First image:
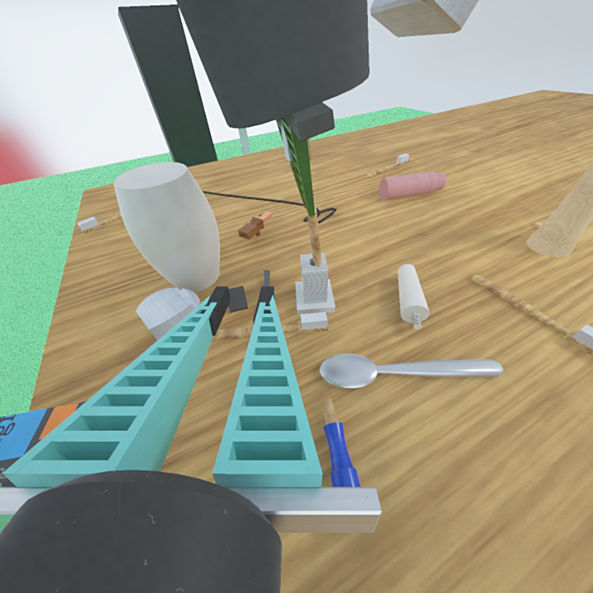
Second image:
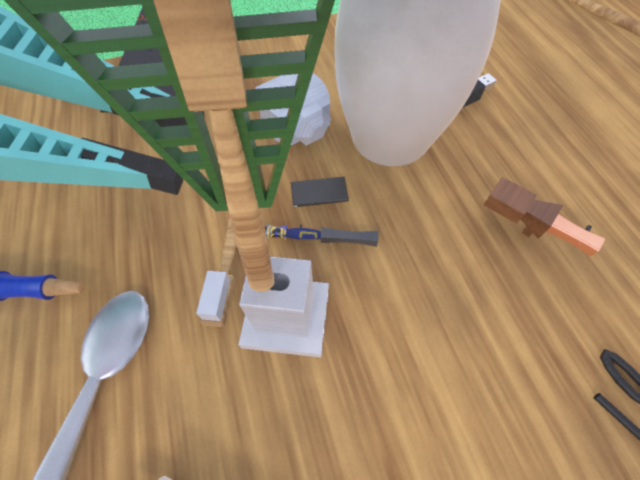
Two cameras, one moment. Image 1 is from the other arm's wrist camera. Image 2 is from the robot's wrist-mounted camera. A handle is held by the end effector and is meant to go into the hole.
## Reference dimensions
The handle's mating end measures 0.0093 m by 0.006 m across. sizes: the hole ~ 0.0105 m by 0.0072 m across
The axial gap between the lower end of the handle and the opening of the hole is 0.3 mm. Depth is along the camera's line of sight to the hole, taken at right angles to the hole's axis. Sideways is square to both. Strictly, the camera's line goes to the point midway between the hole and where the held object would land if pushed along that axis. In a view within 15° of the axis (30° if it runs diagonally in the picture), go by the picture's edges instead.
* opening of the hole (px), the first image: [313, 261]
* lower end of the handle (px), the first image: [317, 264]
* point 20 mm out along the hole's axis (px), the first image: [313, 241]
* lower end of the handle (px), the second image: [262, 287]
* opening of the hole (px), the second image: [276, 281]
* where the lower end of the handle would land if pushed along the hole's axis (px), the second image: [263, 287]
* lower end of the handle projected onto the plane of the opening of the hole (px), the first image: [317, 264]
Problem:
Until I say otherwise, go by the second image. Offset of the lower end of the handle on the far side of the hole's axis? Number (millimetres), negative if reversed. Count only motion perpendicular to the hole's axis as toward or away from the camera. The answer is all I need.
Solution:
-0.5
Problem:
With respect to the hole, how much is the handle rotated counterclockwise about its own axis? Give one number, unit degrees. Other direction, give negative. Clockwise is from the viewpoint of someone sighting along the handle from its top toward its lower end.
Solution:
14.5
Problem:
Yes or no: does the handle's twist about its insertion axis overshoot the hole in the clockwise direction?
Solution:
No
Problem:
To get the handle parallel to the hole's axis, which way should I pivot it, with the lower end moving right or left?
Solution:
right
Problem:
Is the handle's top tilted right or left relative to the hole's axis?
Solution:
right
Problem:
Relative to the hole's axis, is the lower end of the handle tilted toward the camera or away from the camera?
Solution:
toward
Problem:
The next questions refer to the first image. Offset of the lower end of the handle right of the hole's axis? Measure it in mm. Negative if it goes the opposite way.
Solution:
3.4
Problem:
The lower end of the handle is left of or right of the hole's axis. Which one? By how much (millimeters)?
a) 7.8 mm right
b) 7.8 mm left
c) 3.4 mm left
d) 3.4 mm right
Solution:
d
